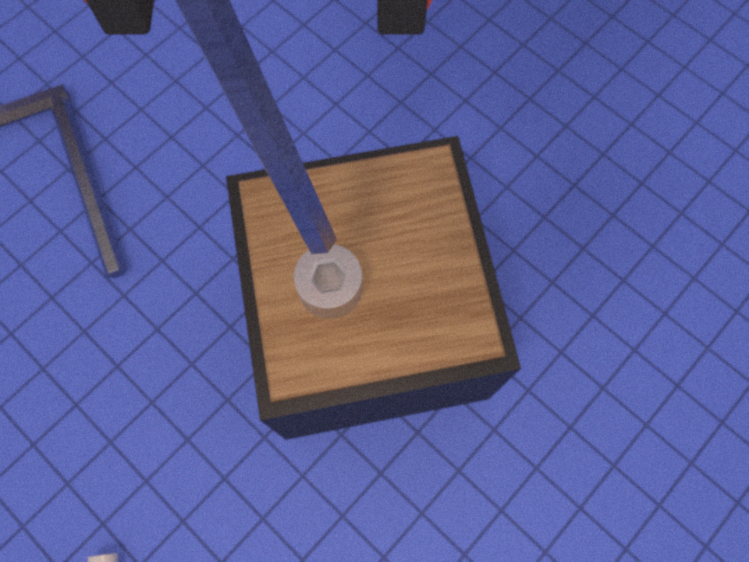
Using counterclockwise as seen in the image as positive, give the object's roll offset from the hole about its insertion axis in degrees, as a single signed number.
-11
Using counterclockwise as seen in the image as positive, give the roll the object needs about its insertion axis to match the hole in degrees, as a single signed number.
11
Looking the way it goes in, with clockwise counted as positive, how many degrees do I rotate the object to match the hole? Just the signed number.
-11
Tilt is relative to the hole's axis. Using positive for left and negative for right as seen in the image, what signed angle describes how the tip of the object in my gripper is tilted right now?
-9°
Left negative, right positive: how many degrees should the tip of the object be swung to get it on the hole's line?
-9°
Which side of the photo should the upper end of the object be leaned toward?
The right.
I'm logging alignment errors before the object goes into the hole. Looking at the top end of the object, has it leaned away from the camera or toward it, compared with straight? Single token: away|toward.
away
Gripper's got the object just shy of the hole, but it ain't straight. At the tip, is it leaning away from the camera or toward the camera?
Toward
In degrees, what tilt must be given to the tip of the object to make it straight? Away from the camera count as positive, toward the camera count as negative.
+12°
